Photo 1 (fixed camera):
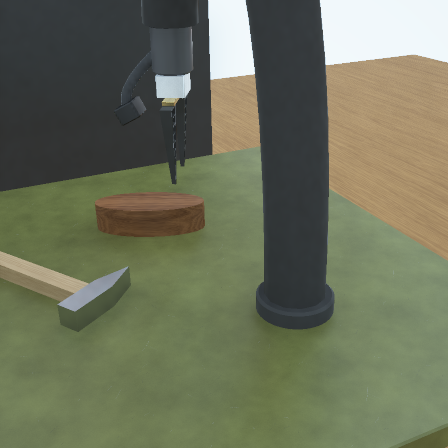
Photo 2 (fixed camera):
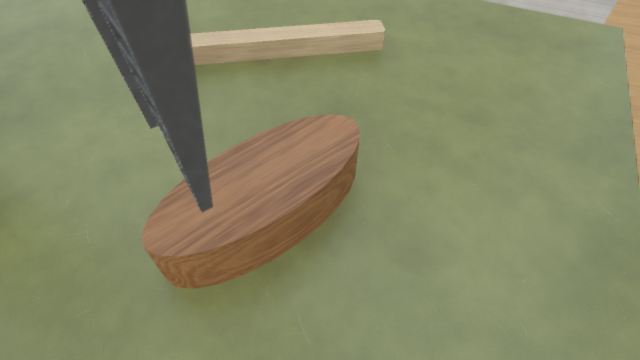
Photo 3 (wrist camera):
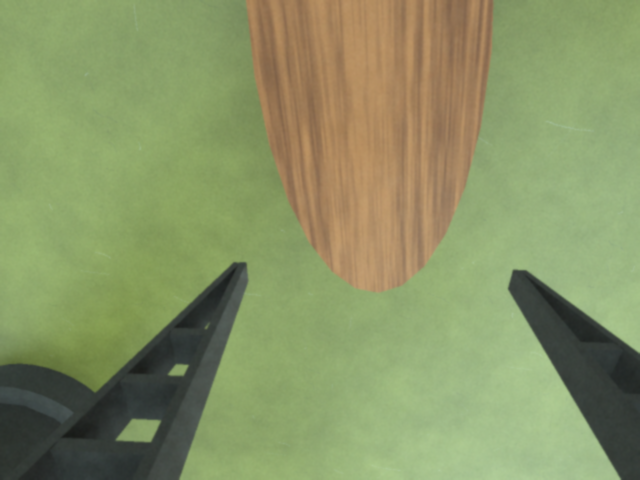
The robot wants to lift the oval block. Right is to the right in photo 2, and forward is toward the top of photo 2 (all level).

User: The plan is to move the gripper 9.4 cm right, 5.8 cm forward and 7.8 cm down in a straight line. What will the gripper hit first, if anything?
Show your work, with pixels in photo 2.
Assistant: Path of the gripper's tip: [178, 162] to [349, 174]
Height above the table: 8.2 cm to 0.5 cm
After 7.3 cm, a finger hits the oval block at [258, 142].
Answer: The oval block
